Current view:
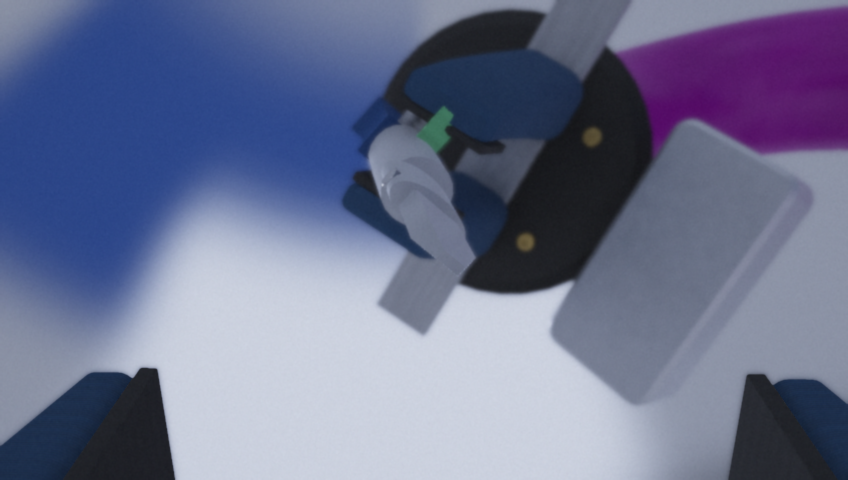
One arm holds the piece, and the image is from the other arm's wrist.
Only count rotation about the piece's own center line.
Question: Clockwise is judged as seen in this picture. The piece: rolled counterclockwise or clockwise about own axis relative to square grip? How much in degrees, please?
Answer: 13° clockwise
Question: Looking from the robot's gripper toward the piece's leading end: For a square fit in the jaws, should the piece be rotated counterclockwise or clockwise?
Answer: Clockwise
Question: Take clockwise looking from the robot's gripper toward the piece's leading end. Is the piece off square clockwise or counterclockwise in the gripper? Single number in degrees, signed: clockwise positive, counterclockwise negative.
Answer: -13
